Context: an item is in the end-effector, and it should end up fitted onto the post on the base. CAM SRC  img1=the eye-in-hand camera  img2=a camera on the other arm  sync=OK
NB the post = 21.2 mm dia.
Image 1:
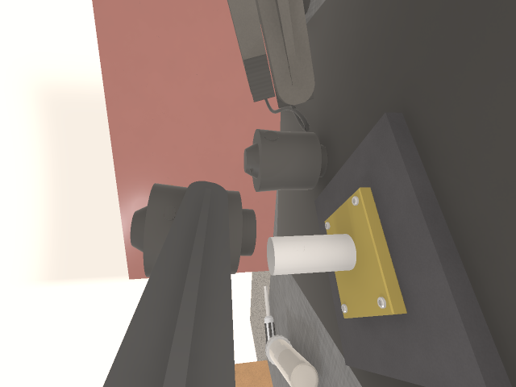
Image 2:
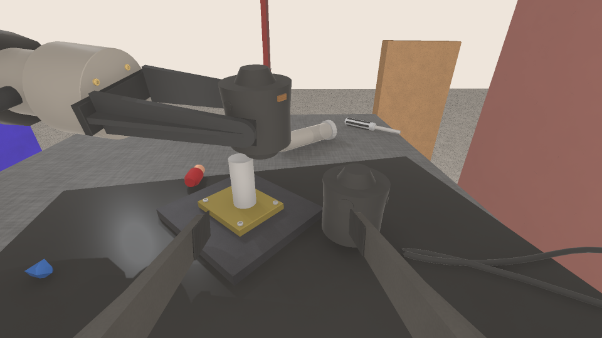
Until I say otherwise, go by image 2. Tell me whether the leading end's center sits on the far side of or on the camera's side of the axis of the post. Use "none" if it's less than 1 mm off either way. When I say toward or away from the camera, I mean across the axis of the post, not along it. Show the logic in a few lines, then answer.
Image 2: leading end at (261, 151), post at (240, 157)
Image 1: leading end at (251, 232), post at (270, 255)
Let g be the gap along the axis, d the offset away from image 2's camera, and s the offset to the right in image 2
s ≈ 18.5 mm
In image 2 it looks 4.1 mm out along the axis: 0.91 g + 0.41 d - 0.02 s = 4.1
In image 1 it looks -14.9 mm across the axis (down is positive): 0.9 d - 0.43 s = -14.9
Solving: g = 8.4 mm, d = -7.7 mm
Answer: camera's side
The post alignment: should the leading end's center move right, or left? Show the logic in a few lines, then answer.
Leading end at (261, 151), post at (240, 157)
Gap along the axis ≈ 8.3 mm
Pushed straight on, it lands at (262, 160)
Its miss has a component of 21.7 px right
Scale that way ≈ 1.17 px/mm
Offset = 21.7 / 1.17 = 18.5 mm
Answer: left
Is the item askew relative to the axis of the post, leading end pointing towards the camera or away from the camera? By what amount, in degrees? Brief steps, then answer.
If it were straight, the item would be seen about 67° from end-on
It's seen about 62° from end-on
Its back end leans 67 - 62 = 5° towards the camera, so its leading end points away from the camera
Answer: away, 5 degrees
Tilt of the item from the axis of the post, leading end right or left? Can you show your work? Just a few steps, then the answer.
Leading end at (261, 151)
50 mm back along its center line: (256, 92)
If it were straight, that would be at (258, 90)
The difference has a component of 2.1 px left
At about 1.34 px/mm, that's 2.1 / 1.34 = 1.6 mm
Its back end leans asin(1.6 / 50) = 2° that way, so its leading end points right
Answer: right
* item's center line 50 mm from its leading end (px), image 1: (167, 229)
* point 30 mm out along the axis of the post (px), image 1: (217, 258)
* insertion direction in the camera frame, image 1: [0.99, -0.01, 0.17]
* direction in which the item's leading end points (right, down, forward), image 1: [0.97, 0.06, 0.22]
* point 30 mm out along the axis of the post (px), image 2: (237, 124)
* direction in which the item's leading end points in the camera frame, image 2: [0.00, 0.84, 0.54]
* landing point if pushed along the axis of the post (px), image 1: (264, 231)
